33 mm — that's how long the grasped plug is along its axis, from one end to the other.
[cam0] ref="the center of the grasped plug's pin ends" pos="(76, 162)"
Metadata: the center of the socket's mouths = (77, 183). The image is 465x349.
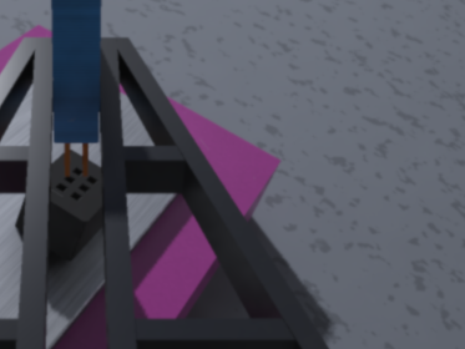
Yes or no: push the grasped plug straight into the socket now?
No. Swing the grasped plug's top 15 degrees to the right and 6 degrees further from the camera, pivoting on its tip. Twist it 30 degrees clockwise, as seen from its top. Shift the grasped plug 1.2 mm to the right and 2.5 mm further from the camera. Then guide it straight in.
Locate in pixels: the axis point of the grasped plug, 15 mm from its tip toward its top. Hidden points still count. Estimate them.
(76, 78)
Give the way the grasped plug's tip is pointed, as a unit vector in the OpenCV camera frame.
[0.00, 0.81, 0.58]
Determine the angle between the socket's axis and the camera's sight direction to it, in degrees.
52
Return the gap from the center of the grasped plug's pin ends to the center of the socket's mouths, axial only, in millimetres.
5.5
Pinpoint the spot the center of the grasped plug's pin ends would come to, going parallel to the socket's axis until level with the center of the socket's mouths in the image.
(65, 190)
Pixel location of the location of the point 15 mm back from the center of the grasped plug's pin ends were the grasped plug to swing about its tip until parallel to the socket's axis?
(107, 79)
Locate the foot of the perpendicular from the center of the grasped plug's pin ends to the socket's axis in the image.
(87, 155)
